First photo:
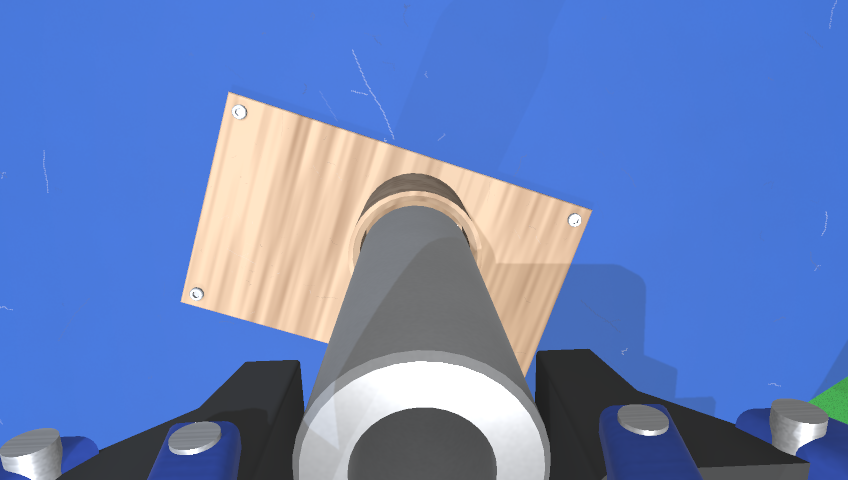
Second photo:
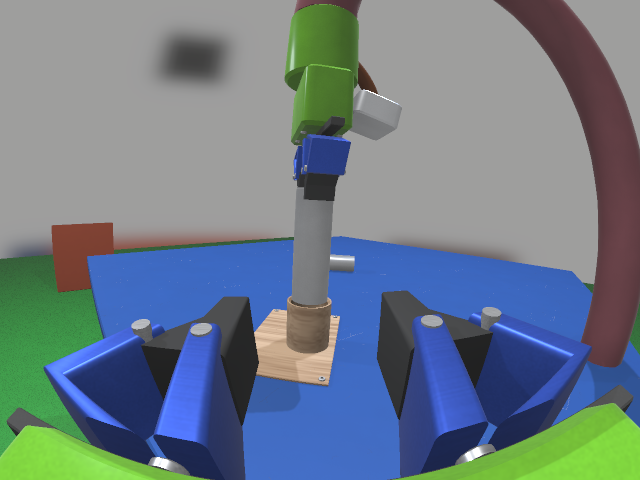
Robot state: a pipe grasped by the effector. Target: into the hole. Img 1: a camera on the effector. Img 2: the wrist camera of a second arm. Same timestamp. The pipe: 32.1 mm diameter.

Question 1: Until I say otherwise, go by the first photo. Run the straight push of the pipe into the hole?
Yes. It's lined up and straight, so guide it straight in.
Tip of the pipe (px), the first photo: (415, 259)
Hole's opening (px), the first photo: (415, 257)
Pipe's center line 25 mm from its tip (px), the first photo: (416, 286)
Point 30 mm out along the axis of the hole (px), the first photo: (416, 290)
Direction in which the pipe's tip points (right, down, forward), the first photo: [-0.03, -0.25, 0.97]
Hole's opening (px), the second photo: (309, 300)
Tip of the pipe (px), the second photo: (309, 298)
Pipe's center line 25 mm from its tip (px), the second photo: (310, 271)
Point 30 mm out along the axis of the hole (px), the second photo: (311, 268)
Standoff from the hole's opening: 1 mm
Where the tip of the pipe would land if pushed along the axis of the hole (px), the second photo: (309, 300)
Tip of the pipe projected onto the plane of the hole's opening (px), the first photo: (415, 257)
